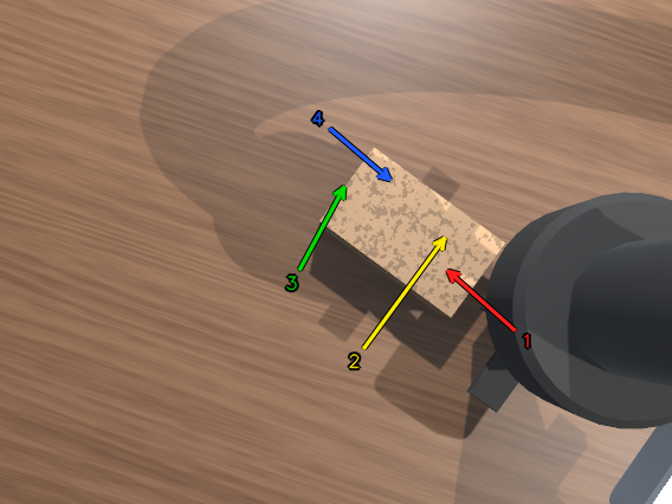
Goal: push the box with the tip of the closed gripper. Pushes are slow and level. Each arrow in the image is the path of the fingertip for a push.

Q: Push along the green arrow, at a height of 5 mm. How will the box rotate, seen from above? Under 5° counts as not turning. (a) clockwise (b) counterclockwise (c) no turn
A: a

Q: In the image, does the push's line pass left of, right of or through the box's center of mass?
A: Left of it

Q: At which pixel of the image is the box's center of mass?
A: (408, 234)

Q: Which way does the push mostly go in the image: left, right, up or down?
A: up

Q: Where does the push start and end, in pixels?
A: From (299, 269) to (343, 187)
